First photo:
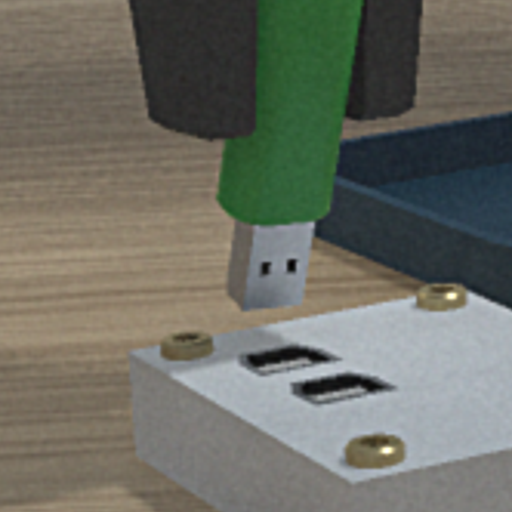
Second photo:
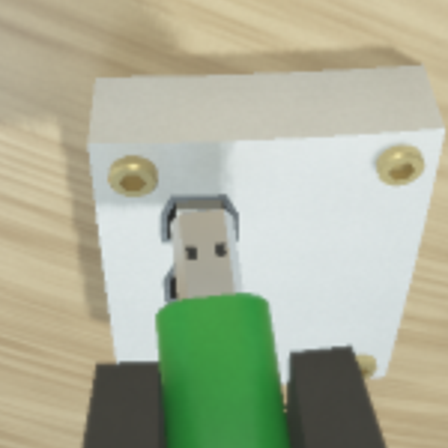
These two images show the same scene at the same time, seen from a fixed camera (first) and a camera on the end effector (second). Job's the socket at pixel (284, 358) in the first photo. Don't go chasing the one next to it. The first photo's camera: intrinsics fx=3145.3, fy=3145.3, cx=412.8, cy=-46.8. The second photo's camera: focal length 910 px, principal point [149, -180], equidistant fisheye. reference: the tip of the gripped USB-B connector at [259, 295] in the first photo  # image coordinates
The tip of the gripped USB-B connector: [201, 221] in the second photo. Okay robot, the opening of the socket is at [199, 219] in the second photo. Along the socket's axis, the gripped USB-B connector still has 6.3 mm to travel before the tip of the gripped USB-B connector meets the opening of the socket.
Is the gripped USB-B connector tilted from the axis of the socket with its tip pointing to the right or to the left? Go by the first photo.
Left

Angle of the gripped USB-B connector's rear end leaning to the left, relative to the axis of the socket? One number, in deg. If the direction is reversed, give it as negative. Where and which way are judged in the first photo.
-11.1

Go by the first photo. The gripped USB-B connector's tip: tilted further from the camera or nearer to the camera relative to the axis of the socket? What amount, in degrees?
Further, 13.2 deg

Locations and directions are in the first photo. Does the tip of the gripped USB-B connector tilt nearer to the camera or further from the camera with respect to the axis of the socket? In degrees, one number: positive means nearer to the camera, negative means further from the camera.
-13.2

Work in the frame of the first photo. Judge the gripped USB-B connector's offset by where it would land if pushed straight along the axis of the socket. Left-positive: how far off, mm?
2.5 mm

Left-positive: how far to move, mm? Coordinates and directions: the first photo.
-2.5 mm

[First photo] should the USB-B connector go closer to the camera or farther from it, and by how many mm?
closer to the camera, 6.5 mm

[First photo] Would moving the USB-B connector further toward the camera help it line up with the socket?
Yes

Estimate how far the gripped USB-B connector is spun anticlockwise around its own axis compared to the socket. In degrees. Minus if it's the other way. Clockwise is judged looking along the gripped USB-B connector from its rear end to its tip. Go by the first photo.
+1.6

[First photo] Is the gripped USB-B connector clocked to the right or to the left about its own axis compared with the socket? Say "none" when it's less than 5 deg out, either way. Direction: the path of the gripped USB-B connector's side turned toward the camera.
none
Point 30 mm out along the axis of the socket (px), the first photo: [267, 113]
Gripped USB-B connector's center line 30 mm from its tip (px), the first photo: [292, 70]
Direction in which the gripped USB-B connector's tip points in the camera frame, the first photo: [-0.15, 0.92, 0.35]
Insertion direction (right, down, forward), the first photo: [0.06, 0.99, 0.15]
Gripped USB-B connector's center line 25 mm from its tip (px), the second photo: [223, 408]
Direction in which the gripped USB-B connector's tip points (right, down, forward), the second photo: [-0.07, -0.65, 0.76]
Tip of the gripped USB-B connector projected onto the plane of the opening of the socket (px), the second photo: [201, 185]
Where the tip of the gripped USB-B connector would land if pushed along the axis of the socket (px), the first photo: [262, 345]

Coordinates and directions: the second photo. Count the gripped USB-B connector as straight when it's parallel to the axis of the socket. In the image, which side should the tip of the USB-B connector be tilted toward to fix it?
Right

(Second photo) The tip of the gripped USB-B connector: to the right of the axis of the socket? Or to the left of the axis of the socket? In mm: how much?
Right, 0.3 mm
